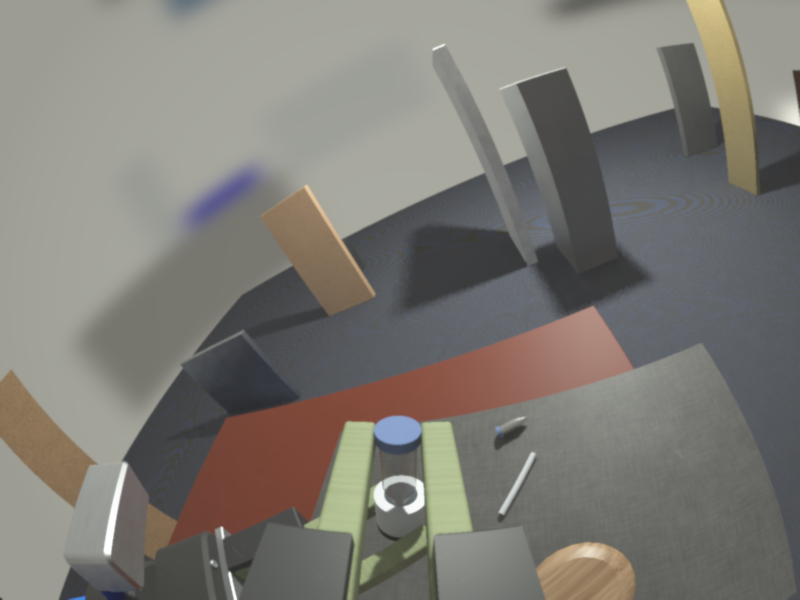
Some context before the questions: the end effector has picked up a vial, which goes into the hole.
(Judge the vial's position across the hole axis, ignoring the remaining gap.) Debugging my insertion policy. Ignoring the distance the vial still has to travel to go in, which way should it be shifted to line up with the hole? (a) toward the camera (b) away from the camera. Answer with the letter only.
b
